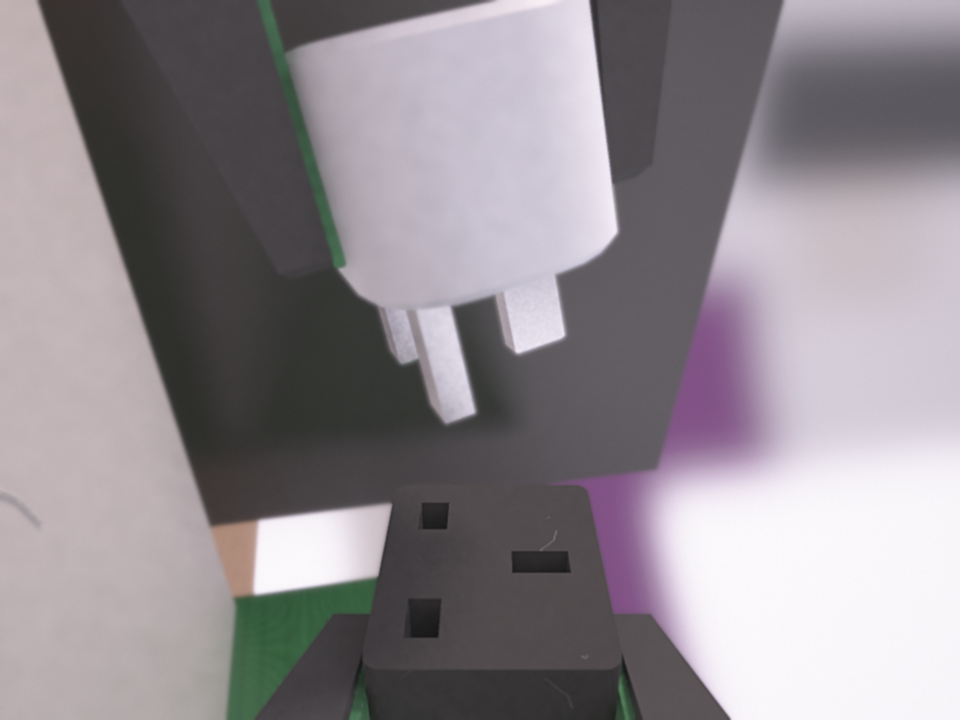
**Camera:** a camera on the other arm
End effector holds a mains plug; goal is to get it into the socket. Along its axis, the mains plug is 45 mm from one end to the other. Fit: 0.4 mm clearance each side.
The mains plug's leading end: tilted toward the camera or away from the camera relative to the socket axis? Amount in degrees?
1 degree toward
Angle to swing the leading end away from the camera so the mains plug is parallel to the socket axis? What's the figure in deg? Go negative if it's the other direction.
1
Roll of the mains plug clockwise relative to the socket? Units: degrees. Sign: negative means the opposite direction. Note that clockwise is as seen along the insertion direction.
-22
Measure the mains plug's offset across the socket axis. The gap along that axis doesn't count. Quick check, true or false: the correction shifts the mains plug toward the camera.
True
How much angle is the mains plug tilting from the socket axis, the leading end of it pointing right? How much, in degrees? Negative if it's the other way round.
11
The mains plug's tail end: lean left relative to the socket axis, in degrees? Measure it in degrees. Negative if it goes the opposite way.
11
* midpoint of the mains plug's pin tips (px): x=489, y=359
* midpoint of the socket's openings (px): x=491, y=561
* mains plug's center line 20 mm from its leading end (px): x=460, y=226
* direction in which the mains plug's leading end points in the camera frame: [0.20, 0.89, 0.42]
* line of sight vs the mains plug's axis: 65 degrees
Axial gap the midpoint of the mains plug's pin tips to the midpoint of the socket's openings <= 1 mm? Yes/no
no
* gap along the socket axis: 29.8 mm
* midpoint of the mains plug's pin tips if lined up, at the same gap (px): x=490, y=390
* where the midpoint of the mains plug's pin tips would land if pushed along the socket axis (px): x=490, y=522
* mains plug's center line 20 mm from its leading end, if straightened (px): x=488, y=224
